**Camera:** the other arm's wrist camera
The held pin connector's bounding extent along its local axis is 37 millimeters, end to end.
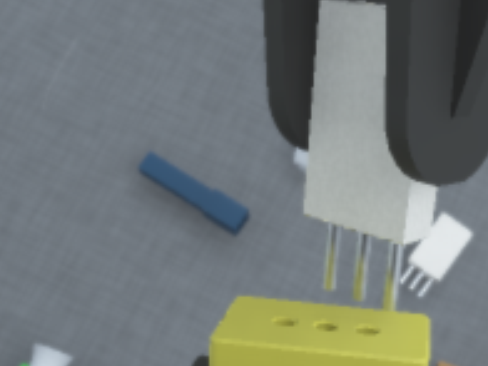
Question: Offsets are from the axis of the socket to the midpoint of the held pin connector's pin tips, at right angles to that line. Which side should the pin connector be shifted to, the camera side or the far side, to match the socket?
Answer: The camera side, 10.1 mm.

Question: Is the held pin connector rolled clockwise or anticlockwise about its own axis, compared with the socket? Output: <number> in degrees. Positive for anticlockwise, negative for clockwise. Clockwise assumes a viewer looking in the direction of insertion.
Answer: -33

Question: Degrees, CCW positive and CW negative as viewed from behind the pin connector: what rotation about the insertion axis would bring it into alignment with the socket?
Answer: 33°

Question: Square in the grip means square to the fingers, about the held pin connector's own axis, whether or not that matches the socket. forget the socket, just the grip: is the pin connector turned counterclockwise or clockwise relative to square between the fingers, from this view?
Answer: counterclockwise

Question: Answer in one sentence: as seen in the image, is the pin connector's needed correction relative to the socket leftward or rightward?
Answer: Its needed correction is leftward.

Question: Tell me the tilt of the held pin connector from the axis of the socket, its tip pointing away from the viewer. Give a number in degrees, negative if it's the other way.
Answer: -1
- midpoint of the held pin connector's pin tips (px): [358, 298]
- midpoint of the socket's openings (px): [326, 325]
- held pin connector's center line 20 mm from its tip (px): [373, 149]
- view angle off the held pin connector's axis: 71 degrees
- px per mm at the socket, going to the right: 8.1
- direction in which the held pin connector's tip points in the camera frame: [-0.11, 0.93, 0.36]
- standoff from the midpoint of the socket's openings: 0.2 mm
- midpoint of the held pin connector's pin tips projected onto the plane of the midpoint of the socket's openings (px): [358, 299]
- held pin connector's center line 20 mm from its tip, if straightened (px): [370, 149]
